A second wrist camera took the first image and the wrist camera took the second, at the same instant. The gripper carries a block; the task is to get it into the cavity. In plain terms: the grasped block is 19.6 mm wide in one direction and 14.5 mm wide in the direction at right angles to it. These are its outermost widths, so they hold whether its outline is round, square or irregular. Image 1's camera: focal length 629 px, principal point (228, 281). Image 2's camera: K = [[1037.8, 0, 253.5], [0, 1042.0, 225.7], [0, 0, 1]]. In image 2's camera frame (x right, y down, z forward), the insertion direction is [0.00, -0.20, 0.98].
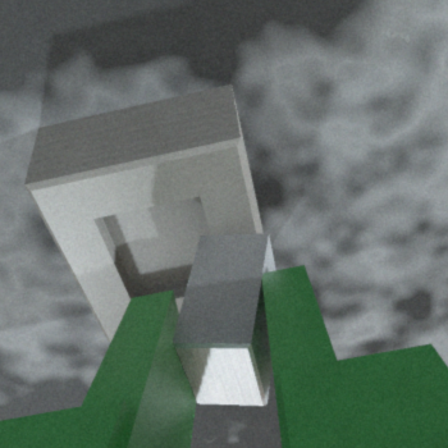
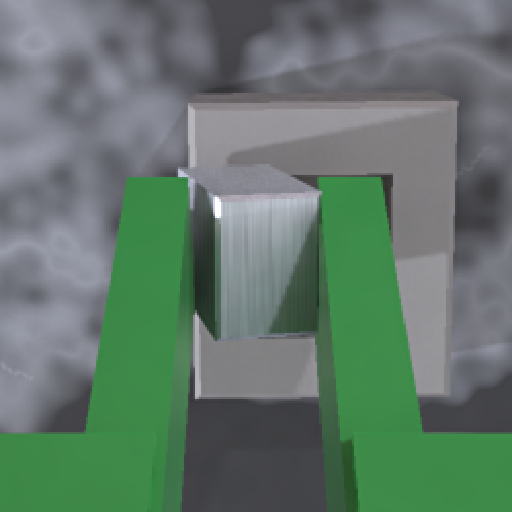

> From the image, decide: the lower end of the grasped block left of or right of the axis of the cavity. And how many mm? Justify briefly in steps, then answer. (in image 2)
Tip at (223, 226), cavity at (323, 257)
Gap along the axis ≈ 1.8 mm
Pushed straight in, it lands at (223, 224)
Its miss has a component of 99.6 px left
Scale that way ≈ 6.18 px/mm
Offset = 99.6 / 6.18 = 16.1 mm
Final answer: left, 16.1 mm

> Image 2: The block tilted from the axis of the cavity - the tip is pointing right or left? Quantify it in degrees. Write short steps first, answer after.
Tip at (223, 226)
20 mm back along its center line: (253, 253)
If it were straight, that would be at (219, 254)
The difference has a component of 33.5 px right
At about 7.09 px/mm, that's 33.5 / 7.09 = 4.7 mm
Its tail end leans asin(4.7 / 20) = 14° that way, so its tip points left
Final answer: left, 14 degrees

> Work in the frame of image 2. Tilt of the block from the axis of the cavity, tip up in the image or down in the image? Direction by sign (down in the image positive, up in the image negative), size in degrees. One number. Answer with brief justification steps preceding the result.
Tip at (223, 226)
20 mm back along its center line: (253, 253)
If it were straight, that would be at (219, 254)
The difference has a component of 1.0 px up in the image
At about 6.94 px/mm, that's 1.0 / 6.94 = 0.1 mm
Its tail end leans asin(0.1 / 20) = 0° that way
Final answer: 0

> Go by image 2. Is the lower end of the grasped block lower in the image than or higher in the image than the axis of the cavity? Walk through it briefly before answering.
Tip at (223, 226), cavity at (323, 257)
Gap along the axis ≈ 1.8 mm
Pushed straight in, it lands at (223, 224)
Its miss has a component of 33.4 px up in the image
Scale that way ≈ 6.06 px/mm
Offset = 33.4 / 6.06 = 5.5 mm
Final answer: higher

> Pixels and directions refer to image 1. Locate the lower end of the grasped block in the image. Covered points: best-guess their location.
(242, 265)

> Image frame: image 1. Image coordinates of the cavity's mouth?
(164, 255)

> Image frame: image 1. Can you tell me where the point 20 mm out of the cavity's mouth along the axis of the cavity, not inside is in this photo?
(165, 325)

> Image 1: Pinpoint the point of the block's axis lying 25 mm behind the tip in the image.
(224, 358)

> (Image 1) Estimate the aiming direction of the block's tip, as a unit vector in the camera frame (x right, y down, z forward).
[0.15, -0.73, 0.66]

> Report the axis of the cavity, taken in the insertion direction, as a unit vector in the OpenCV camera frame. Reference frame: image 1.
[-0.08, -0.70, 0.71]

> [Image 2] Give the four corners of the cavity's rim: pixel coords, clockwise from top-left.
(254, 175), (392, 173), (390, 337), (256, 338)

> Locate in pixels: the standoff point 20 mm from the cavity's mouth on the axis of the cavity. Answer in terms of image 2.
(332, 289)

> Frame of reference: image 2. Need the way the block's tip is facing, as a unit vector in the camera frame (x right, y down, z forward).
[-0.24, -0.19, 0.95]

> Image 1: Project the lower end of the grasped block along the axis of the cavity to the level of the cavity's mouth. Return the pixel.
(241, 259)

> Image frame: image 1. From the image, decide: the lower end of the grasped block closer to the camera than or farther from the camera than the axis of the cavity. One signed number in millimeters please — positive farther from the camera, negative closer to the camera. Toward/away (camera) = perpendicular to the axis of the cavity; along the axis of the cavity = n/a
+2.9

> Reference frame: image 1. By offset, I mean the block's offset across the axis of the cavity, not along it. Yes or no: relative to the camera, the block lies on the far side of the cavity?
Yes
